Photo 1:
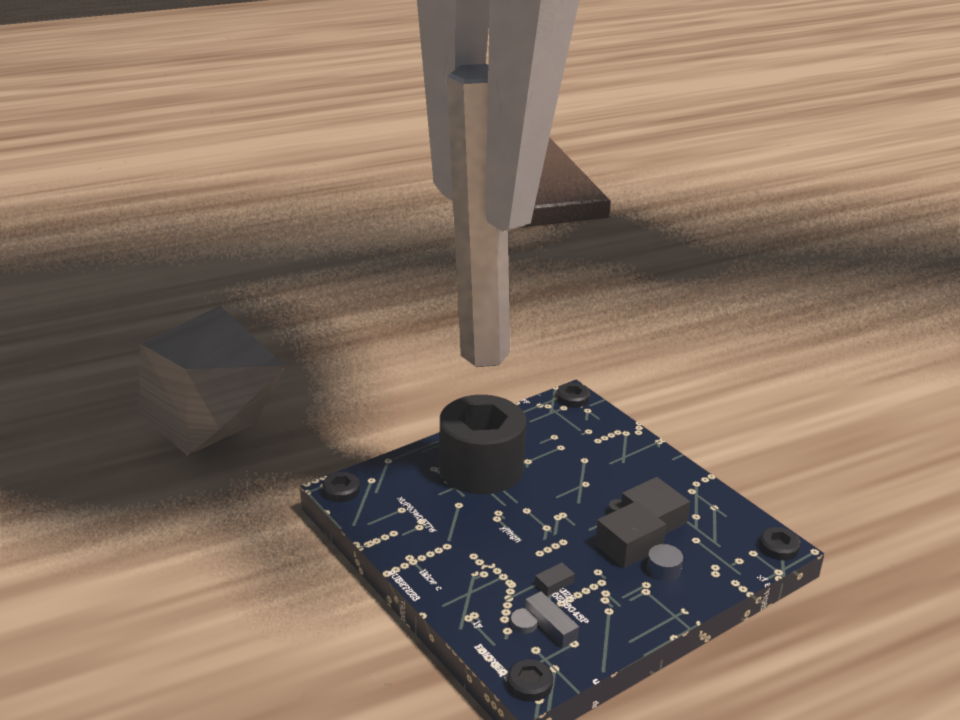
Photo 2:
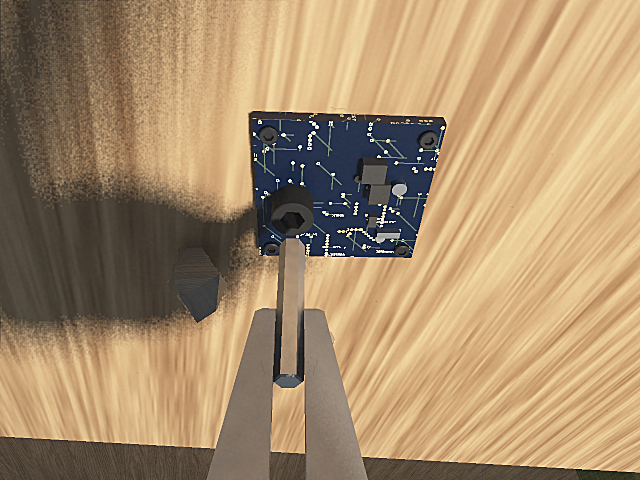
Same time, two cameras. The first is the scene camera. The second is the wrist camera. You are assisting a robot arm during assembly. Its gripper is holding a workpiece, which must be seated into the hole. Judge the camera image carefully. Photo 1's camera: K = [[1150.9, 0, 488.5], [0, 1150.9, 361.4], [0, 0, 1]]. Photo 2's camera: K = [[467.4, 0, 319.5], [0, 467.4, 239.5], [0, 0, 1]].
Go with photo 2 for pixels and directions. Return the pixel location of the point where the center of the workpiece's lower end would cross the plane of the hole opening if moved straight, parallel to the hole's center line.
[292, 220]
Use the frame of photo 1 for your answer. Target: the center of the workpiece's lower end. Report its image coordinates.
[485, 356]
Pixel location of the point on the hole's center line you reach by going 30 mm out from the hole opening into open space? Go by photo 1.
[487, 270]
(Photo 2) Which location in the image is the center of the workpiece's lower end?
[292, 244]
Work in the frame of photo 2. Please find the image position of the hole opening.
[292, 220]
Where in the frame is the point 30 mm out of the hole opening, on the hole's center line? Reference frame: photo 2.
[291, 281]
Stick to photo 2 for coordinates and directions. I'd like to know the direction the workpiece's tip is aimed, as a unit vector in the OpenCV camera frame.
[-0.02, -0.73, 0.68]
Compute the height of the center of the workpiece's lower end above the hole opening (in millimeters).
13.0 mm
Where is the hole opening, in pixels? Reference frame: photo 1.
[482, 417]
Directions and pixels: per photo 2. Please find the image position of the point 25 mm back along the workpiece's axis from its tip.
[290, 303]
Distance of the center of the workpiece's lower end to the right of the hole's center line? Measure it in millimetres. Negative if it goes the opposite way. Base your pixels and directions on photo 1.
0.1
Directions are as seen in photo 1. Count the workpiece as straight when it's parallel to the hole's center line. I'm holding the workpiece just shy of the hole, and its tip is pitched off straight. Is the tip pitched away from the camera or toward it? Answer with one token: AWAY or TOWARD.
AWAY
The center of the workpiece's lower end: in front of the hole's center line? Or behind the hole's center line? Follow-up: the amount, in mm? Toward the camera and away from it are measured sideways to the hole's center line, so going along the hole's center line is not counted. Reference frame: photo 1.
0.0 mm
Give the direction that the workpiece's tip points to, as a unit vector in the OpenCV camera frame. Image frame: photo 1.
[0.03, 0.84, 0.55]
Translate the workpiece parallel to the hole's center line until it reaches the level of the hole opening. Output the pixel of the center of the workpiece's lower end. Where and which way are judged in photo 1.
[483, 417]
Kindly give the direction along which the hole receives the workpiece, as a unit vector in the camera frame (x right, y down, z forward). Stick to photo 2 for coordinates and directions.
[-0.03, -0.69, 0.73]
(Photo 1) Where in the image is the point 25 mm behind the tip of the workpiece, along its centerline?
[481, 228]
